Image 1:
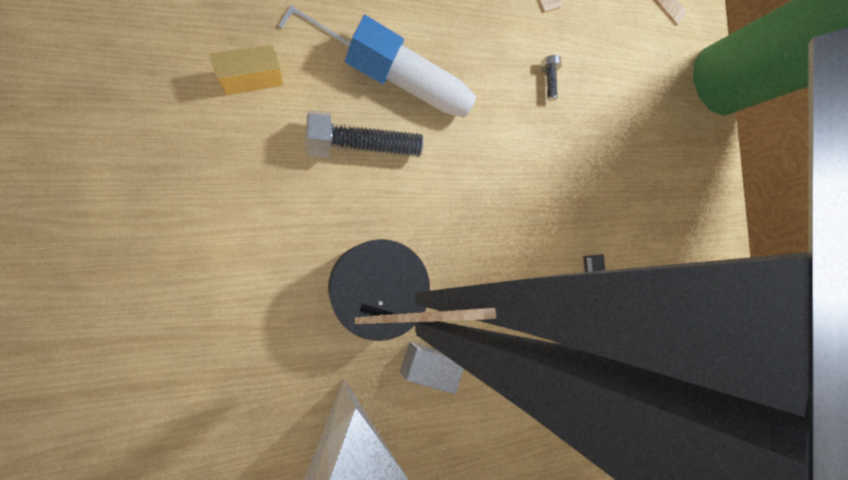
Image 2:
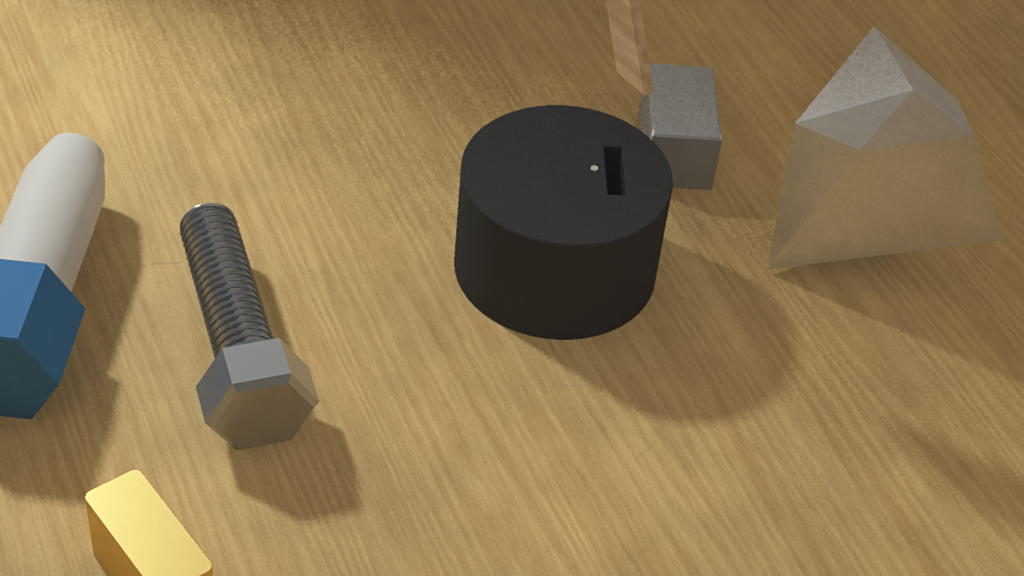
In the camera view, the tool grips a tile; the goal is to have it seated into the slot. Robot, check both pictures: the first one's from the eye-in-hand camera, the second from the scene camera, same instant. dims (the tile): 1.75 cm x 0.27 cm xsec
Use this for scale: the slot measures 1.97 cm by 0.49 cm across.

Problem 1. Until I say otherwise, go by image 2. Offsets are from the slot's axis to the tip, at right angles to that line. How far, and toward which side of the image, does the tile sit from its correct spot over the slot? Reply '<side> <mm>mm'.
right 1.7mm
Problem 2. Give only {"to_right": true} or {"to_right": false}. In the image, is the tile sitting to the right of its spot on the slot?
{"to_right": true}
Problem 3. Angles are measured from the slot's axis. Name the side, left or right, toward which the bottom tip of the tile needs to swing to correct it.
left
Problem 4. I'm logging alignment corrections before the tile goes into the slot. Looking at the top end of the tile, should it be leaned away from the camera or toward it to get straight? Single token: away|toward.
toward
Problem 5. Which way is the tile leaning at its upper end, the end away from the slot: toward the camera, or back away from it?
Back away from it
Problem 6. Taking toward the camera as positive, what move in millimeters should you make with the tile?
-8.0 mm
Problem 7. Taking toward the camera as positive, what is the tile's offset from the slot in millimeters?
8.0 mm
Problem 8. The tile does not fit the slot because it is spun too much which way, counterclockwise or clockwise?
counterclockwise
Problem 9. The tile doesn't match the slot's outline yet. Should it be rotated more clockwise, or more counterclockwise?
It should be rotated more clockwise.
